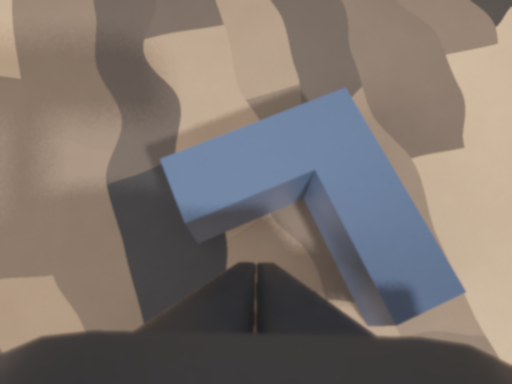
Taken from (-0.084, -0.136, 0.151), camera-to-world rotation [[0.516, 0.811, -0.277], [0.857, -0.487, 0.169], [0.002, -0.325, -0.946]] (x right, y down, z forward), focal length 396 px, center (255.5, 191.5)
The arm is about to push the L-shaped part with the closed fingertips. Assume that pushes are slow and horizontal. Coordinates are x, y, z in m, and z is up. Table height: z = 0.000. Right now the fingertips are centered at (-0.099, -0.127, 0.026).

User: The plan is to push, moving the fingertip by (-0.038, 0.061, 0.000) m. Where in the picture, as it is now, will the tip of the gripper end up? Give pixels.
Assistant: (344, 91)

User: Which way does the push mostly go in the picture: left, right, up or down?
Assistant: up

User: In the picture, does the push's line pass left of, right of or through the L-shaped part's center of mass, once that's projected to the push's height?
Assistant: Left of it

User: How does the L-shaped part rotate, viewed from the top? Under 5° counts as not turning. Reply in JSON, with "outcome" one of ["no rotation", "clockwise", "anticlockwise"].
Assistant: {"outcome": "clockwise"}

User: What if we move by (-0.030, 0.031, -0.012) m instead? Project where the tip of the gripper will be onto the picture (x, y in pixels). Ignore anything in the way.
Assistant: (285, 160)

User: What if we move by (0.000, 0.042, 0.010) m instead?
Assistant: (374, 192)

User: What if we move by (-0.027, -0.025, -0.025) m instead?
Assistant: (163, 249)

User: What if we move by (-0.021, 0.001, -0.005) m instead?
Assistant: (225, 215)

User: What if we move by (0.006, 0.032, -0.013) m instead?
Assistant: (341, 240)

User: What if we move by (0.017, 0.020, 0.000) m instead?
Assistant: (339, 283)
